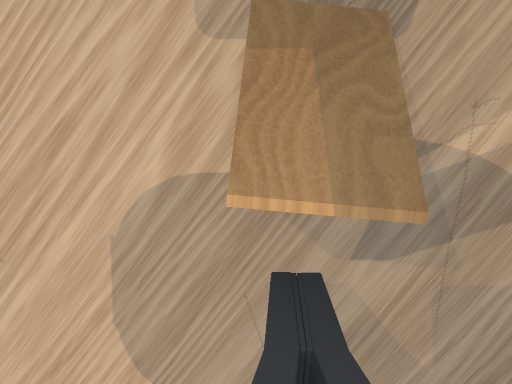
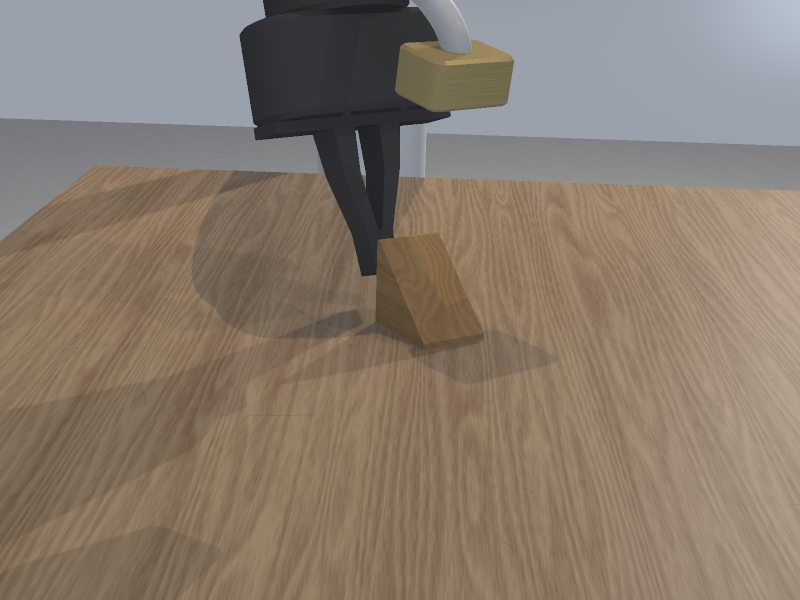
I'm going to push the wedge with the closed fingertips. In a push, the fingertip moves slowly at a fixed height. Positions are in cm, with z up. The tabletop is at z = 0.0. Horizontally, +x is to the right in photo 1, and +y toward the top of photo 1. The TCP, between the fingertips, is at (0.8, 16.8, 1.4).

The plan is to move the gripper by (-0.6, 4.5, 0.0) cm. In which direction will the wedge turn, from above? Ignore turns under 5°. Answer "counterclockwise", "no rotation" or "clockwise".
clockwise
